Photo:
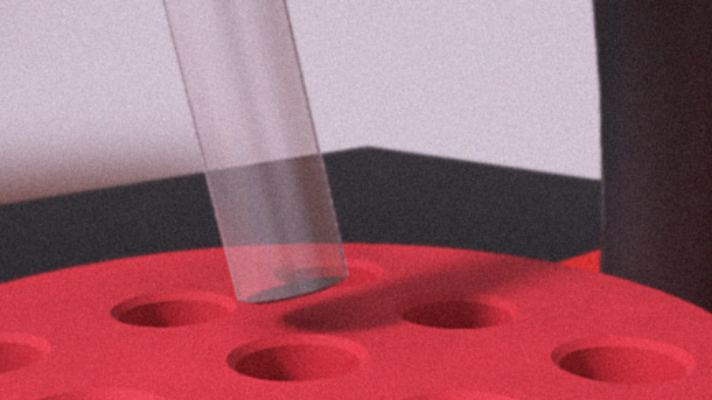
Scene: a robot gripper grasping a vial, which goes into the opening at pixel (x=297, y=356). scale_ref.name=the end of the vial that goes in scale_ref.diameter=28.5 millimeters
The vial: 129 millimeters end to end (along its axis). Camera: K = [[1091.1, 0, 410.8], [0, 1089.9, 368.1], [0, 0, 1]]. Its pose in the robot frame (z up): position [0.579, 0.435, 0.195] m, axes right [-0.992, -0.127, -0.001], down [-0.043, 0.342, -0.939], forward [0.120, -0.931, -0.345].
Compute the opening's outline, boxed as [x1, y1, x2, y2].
[234, 336, 360, 378]
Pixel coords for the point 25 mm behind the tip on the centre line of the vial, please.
(270, 192)
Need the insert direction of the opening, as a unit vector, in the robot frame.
[0.00, 0.00, -1.00]
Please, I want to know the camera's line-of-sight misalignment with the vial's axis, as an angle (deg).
81
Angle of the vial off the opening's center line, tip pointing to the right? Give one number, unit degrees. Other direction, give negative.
11
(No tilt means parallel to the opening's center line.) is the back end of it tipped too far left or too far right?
left
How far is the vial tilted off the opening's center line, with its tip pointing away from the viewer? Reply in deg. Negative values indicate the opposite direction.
-6
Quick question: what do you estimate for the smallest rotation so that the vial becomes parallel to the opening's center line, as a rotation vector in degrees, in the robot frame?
[-3, -12, 0]
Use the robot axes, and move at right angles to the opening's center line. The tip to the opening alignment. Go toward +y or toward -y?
+y
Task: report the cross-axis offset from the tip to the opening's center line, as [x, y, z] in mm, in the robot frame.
[-5.5, 21.2, 0.0]
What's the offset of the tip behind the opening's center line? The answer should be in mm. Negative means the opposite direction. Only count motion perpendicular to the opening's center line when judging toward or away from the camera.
21.9
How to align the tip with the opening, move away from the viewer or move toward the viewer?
Toward
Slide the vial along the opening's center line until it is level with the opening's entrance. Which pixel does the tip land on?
(295, 328)
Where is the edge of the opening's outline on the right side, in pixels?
(360, 354)
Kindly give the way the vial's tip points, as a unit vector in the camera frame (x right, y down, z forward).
[0.20, 0.94, 0.26]
